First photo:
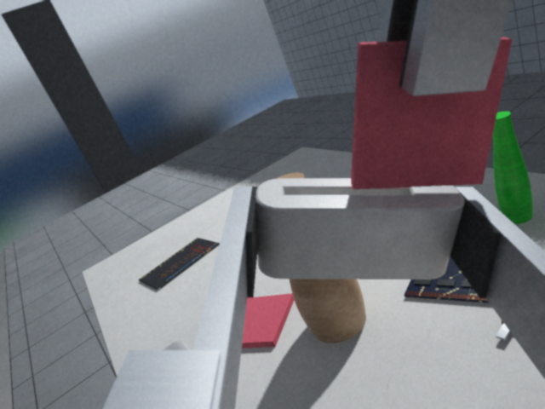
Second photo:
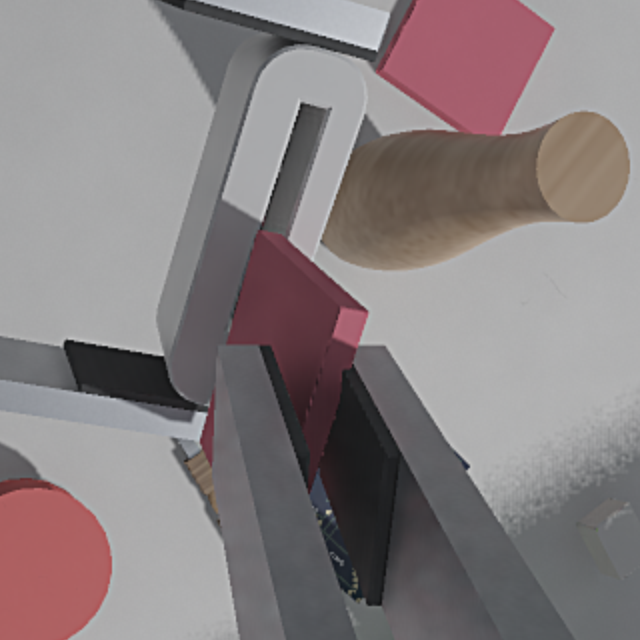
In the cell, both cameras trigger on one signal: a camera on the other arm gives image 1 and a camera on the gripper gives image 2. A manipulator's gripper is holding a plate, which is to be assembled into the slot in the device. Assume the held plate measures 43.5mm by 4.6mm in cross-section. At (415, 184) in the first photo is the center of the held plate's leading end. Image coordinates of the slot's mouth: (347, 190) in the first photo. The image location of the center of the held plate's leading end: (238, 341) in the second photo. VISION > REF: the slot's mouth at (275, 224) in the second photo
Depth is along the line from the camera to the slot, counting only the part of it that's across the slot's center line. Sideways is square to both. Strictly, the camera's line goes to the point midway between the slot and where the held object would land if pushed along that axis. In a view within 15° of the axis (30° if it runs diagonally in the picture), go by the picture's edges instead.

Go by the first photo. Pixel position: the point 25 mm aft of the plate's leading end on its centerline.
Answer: (425, 111)

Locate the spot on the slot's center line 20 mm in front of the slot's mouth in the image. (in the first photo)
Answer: (353, 136)

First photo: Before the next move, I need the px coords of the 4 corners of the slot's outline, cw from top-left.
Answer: (283, 186), (409, 187), (413, 194), (283, 194)

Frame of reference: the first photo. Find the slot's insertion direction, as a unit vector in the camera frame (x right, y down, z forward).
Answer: [0.00, 0.85, 0.53]

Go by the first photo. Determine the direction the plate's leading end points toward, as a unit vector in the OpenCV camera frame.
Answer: [0.03, 0.89, 0.46]

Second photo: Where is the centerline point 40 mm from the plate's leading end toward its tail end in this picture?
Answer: (300, 429)

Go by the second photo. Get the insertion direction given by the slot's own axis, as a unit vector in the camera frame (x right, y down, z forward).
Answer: [-0.04, -0.41, 0.91]

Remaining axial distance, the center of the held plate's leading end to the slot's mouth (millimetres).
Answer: 3 mm

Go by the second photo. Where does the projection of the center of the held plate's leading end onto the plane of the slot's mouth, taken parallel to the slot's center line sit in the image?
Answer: (236, 336)

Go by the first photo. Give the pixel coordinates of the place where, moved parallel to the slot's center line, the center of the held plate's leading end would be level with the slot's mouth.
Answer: (414, 191)

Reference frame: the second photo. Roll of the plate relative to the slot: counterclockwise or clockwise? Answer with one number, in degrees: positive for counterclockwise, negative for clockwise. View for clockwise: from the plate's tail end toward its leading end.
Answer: 2

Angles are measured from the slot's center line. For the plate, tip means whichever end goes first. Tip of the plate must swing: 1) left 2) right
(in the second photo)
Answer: 2

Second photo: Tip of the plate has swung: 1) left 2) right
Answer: 1

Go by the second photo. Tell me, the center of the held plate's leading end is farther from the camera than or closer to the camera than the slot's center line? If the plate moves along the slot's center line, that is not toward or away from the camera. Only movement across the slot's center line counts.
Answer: farther

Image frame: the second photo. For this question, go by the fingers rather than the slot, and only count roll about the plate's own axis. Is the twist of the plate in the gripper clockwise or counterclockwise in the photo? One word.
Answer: clockwise

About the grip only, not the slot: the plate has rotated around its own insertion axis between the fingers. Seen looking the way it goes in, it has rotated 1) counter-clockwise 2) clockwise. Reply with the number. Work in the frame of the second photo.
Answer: 2
